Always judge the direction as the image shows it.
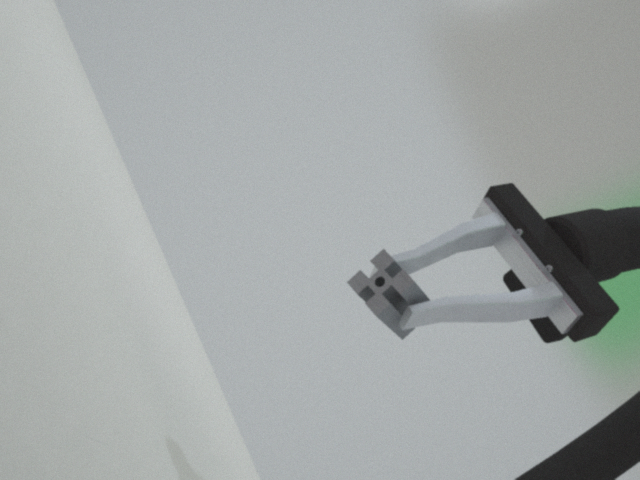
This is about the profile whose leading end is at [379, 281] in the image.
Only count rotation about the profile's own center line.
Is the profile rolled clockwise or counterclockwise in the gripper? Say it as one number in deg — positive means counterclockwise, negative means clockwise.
8.9
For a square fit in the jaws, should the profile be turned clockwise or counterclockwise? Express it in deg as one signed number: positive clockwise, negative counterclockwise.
8.9
